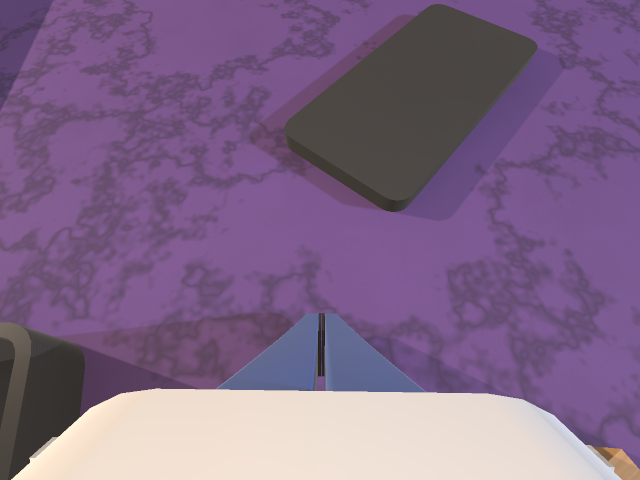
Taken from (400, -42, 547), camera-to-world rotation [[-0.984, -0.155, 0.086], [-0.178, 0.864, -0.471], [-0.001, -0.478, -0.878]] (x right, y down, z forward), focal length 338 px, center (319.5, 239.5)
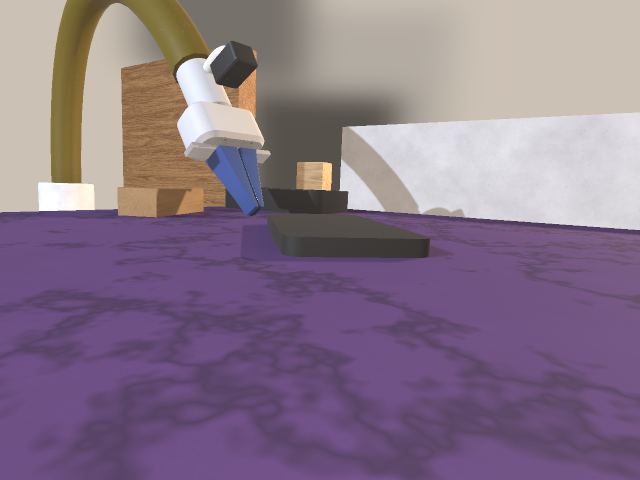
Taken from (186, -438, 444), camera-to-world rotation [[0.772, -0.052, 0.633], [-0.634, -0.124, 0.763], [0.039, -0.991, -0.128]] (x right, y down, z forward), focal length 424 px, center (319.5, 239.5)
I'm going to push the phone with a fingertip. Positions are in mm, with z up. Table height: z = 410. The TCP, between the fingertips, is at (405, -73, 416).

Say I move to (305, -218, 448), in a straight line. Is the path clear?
Yes
